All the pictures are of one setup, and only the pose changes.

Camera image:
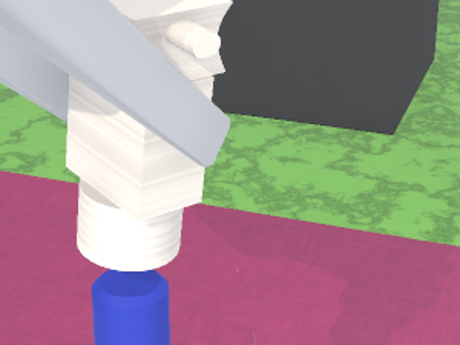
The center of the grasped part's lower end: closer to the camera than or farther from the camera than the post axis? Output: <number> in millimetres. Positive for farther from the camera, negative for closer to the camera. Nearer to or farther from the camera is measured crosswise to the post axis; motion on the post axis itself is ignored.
-4
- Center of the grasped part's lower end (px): (128, 243)

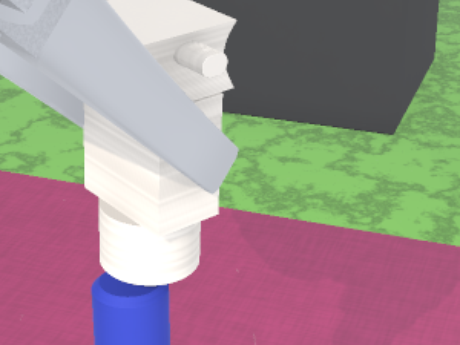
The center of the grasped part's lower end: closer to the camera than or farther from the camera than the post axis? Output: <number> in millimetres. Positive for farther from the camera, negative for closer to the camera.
2
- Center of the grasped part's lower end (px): (149, 258)

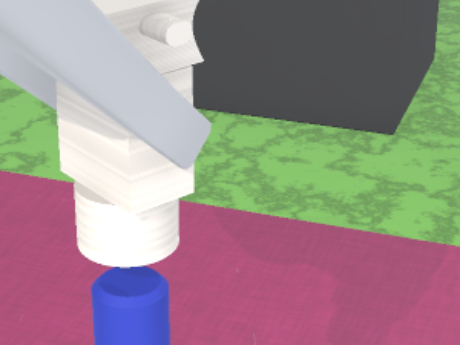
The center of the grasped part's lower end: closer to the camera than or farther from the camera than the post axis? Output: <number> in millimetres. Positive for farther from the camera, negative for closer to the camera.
0
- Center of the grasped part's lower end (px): (128, 241)

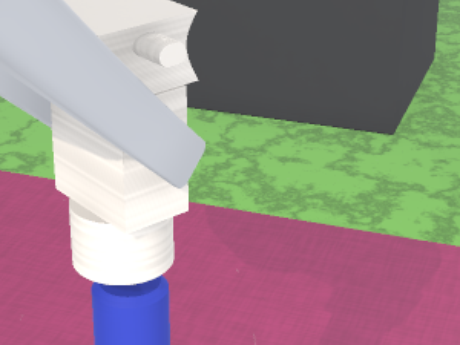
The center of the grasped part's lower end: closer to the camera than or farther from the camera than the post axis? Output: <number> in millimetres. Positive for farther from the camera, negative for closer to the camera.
-1
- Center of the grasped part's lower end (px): (123, 259)

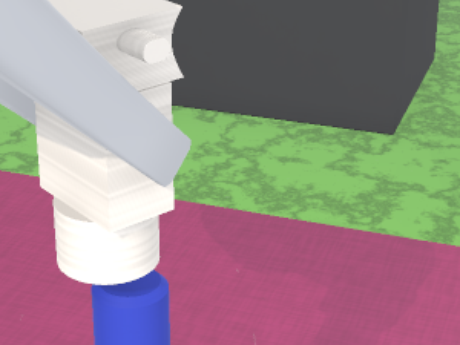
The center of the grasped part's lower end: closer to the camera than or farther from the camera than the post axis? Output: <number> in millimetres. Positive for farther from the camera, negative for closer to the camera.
-4
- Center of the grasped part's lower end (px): (108, 258)
